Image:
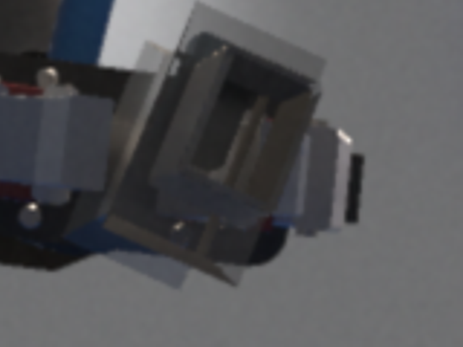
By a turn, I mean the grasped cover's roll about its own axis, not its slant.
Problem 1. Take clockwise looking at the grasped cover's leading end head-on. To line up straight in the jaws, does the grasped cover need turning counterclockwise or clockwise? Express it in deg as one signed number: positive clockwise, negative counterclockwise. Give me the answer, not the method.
-17
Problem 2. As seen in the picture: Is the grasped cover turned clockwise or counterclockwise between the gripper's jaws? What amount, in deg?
clockwise, 17°
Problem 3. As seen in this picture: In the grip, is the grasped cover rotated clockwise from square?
yes
